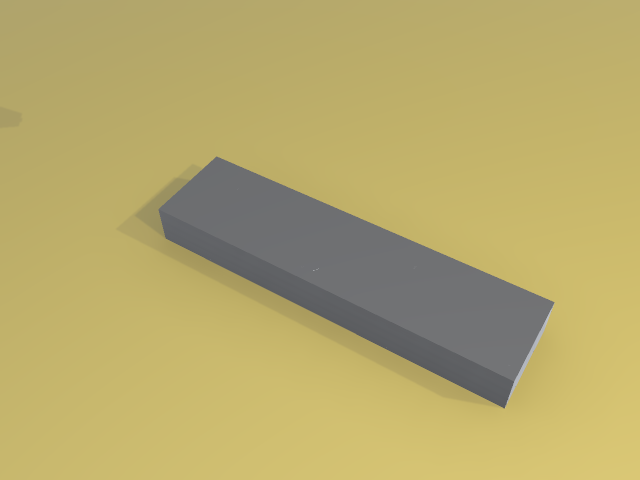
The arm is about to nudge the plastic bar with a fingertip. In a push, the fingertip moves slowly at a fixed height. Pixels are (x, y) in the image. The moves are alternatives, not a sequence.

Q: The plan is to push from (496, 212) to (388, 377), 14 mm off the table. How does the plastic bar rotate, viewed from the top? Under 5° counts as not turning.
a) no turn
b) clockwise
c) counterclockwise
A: b

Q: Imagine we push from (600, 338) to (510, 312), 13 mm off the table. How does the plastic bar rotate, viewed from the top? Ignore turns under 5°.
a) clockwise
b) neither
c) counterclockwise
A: b

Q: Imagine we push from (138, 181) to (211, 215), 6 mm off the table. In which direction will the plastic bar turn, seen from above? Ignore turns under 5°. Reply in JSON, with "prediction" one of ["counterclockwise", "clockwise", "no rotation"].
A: {"prediction": "no rotation"}

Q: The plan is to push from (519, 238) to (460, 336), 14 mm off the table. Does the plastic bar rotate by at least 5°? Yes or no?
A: Yes

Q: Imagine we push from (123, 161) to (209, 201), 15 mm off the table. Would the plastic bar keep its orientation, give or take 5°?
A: Yes

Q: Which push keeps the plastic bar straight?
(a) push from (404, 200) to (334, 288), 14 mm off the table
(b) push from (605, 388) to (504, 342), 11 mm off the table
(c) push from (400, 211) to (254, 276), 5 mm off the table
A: (b)

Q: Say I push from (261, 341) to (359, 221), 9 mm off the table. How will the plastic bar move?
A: It slides, and turns clockwise by about 35° (seen from above).

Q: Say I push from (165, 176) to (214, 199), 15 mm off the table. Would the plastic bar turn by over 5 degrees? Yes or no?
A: No

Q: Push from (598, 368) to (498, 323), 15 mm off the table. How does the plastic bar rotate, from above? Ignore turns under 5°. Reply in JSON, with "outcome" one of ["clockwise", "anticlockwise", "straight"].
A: {"outcome": "straight"}
